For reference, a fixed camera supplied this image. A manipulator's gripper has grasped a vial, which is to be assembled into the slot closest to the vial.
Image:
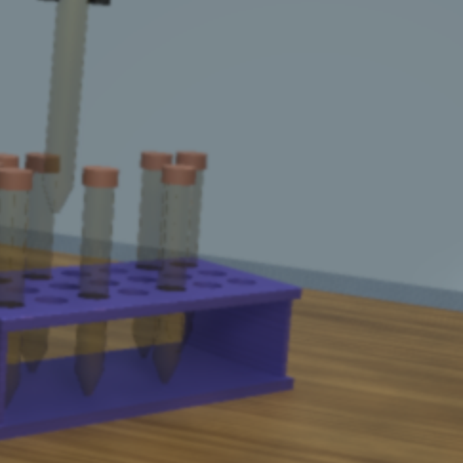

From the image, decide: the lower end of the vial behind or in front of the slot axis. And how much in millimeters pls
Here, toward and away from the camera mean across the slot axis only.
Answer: Unclear from this view: probably between 7.0 mm in front and 8.0 mm behind. I'd look again from closer, or from another side.
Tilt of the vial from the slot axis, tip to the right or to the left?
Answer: Left
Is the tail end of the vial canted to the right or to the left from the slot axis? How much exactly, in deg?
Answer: 2 degrees right
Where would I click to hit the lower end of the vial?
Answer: (55, 212)
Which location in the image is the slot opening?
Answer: (51, 300)
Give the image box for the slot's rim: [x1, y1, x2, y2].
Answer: [34, 296, 68, 303]
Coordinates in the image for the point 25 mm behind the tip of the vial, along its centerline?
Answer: (60, 150)
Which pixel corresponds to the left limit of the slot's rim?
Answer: (34, 299)
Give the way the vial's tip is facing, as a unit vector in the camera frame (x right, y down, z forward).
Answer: [-0.11, 0.98, 0.16]
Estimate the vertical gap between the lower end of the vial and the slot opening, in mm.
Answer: 36.5
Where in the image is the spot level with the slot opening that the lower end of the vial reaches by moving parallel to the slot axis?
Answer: (51, 300)
